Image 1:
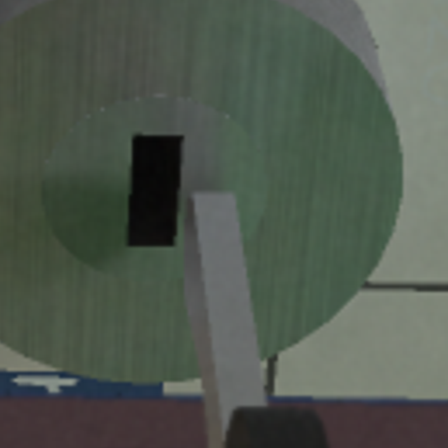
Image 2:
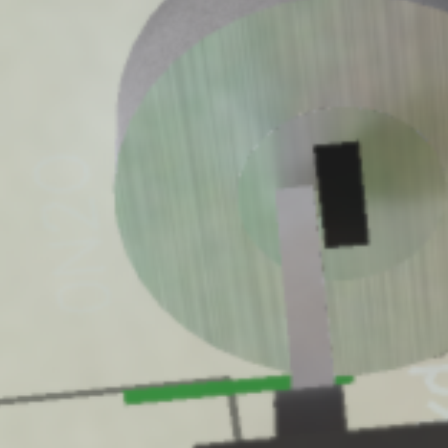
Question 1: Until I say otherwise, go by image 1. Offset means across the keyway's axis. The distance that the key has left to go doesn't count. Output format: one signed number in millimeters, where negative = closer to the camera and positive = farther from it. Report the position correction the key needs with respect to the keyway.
-1
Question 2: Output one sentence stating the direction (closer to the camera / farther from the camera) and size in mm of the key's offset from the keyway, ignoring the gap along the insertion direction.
The key is 1 mm farther from the camera.
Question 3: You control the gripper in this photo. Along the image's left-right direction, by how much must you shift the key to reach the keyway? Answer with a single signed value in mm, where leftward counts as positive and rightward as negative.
+3 mm
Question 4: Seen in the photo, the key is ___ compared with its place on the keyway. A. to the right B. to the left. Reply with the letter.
A
